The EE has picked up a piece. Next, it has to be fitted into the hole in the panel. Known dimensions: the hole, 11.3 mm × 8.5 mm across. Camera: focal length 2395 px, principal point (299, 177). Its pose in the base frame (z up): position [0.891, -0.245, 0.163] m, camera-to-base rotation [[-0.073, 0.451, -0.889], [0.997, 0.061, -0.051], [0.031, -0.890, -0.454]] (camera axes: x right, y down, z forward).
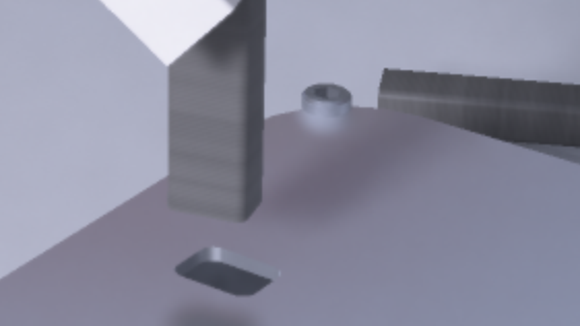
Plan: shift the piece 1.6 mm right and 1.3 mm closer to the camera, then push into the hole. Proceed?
No. Turn the piece 14 deg clockwise, as seen from its top. Then make that move, and guide it straight in.
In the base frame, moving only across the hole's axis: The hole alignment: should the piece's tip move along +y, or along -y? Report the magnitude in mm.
+y, 1.8 mm
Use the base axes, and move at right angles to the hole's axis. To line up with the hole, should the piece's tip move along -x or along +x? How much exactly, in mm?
+x, 1.1 mm
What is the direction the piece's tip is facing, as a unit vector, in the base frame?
[-0.01, 0.00, -1.00]
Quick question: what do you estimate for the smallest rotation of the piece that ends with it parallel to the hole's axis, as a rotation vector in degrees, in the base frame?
[0, 0, 0]
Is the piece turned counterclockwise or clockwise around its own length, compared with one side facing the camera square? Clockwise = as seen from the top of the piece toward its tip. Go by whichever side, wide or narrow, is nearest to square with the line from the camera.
clockwise
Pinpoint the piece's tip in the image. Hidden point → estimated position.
(215, 203)
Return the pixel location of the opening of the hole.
(227, 271)
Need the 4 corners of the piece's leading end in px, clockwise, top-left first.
(186, 183), (265, 197), (244, 224), (164, 209)
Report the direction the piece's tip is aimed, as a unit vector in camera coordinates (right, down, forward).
[-0.03, 0.89, 0.46]
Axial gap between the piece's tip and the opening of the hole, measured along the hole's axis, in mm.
8.4 mm
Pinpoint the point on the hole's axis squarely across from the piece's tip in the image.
(229, 208)
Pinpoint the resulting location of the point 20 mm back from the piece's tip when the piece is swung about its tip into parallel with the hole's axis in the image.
(217, 47)
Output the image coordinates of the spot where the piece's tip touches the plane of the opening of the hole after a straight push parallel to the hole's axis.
(213, 265)
